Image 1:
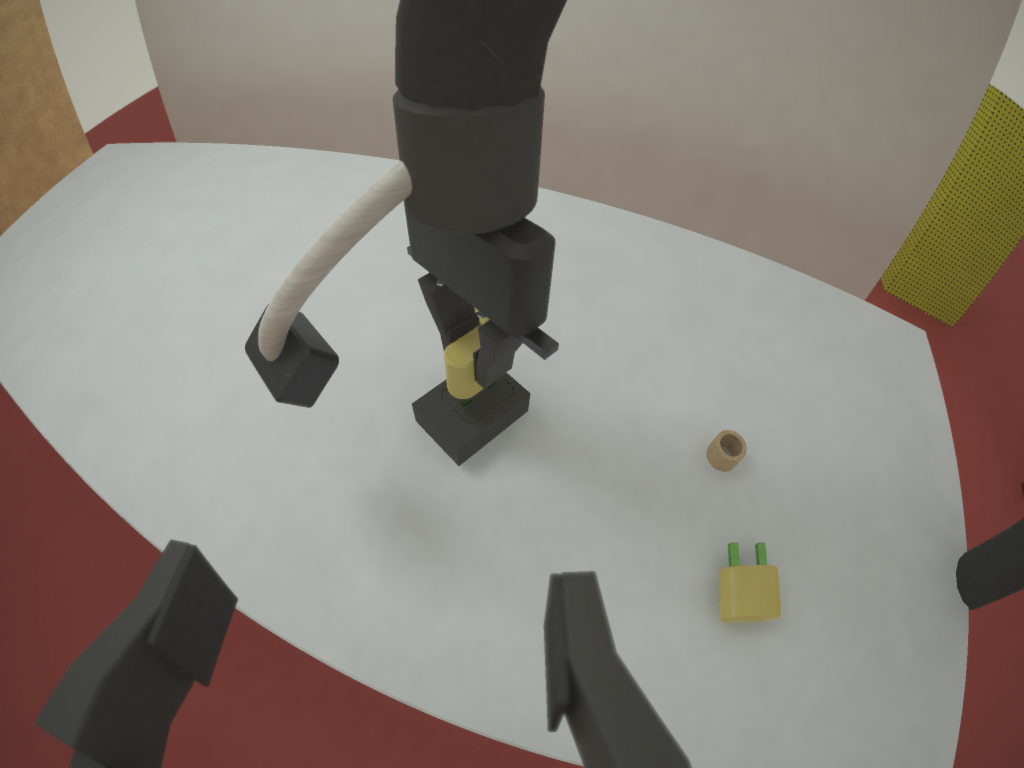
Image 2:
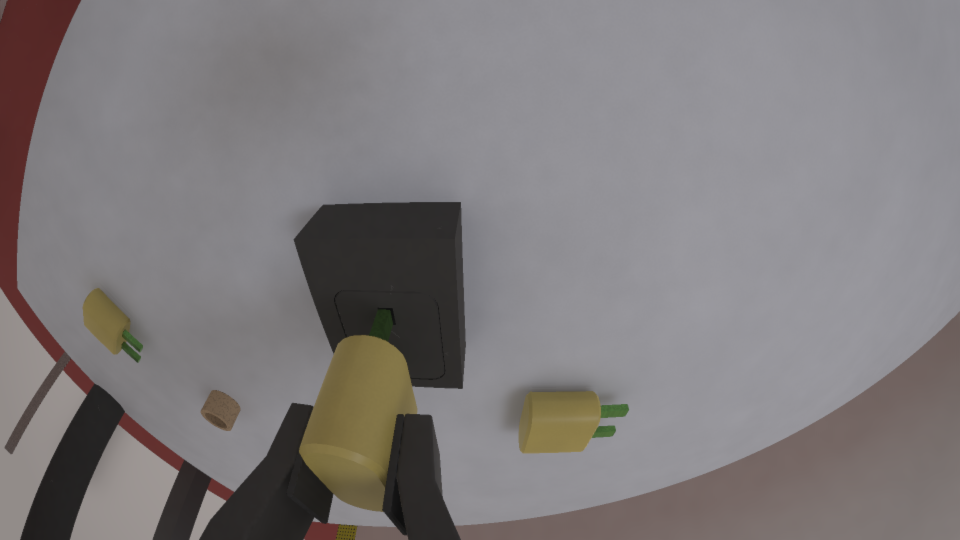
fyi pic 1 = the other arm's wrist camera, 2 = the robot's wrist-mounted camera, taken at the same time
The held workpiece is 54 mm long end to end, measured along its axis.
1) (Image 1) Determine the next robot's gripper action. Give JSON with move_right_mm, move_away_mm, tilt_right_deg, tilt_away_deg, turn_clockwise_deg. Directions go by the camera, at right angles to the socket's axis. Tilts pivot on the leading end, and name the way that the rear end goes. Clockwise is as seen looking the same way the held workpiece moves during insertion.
{"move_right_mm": 0.2, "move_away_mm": 0.4, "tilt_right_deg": 0, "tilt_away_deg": 0, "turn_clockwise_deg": 0}
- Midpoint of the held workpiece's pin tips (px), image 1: (477, 392)
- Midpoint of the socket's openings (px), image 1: (477, 392)
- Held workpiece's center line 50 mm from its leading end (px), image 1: (476, 346)
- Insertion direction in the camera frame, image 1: [-0.05, 0.58, 0.82]
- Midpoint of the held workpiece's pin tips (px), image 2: (391, 339)
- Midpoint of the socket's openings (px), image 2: (392, 339)
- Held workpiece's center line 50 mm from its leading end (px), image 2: (357, 475)
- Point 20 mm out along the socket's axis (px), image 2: (379, 386)
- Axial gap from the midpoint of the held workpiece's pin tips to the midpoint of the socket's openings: 0.2 mm
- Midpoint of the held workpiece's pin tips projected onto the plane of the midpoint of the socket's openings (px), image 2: (391, 339)
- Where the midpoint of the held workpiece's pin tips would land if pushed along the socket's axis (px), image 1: (477, 392)
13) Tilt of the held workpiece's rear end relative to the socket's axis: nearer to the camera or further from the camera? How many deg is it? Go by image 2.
0°
